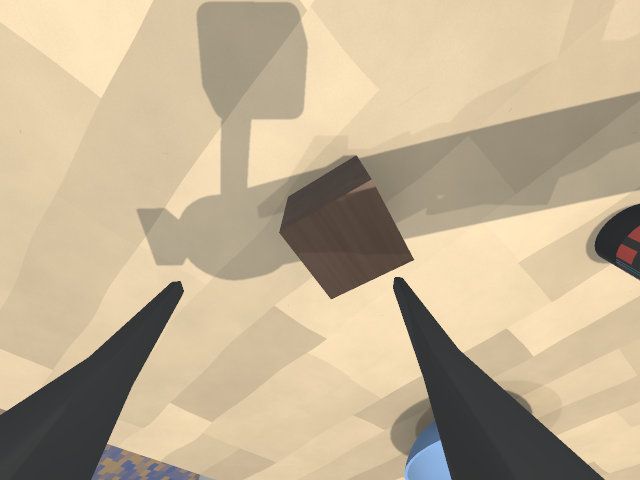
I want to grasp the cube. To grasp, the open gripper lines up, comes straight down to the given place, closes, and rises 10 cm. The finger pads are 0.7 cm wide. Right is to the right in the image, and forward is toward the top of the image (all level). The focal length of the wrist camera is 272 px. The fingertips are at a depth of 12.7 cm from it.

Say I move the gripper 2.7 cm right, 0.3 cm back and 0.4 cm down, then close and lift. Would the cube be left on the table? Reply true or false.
true
